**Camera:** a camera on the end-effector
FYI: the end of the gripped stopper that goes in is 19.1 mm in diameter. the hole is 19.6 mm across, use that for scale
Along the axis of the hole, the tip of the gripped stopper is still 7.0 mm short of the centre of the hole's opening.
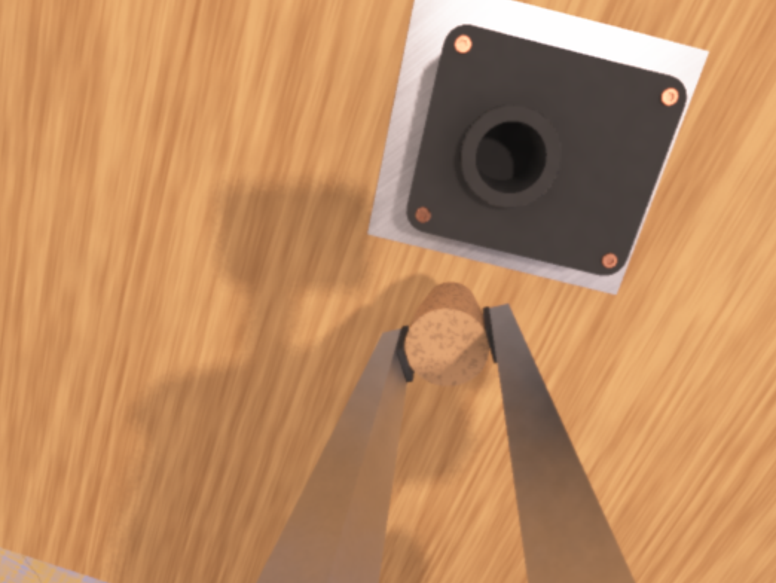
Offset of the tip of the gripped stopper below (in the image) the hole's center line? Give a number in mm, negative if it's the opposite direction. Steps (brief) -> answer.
Tip at x=451, y=306, hole at x=510, y=158
Gap along the axis ≈ 7.0 mm
Pushed straight in, it lands at x=451, y=298
Its miss has a component of 140.6 px down in the image
Scale that way ≈ 3.38 px/mm
Offset = 140.6 / 3.38 = 41.6 mm
Answer: 41.6

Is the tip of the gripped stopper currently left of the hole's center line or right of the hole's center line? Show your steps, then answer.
Tip at x=451, y=306, hole at x=510, y=158
Gap along the axis ≈ 7.0 mm
Pushed straight in, it lands at x=451, y=298
Its miss has a component of 54.9 px left
Scale that way ≈ 3.45 px/mm
Offset = 54.9 / 3.45 = 15.9 mm
Answer: Left

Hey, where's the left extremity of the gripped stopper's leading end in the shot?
x=425, y=305

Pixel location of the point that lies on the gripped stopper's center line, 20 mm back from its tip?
x=448, y=332

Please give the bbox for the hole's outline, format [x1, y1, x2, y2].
[475, 121, 546, 193]

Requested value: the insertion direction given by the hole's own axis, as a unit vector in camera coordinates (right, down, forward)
[0.06, -0.33, 0.94]

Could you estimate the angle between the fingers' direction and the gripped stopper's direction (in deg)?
2

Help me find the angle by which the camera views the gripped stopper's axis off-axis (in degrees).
20

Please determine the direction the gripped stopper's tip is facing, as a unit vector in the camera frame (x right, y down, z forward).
[0.07, -0.32, 0.95]

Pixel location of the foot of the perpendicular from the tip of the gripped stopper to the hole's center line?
x=513, y=160

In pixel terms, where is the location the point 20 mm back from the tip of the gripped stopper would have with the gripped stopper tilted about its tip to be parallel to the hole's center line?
x=449, y=333
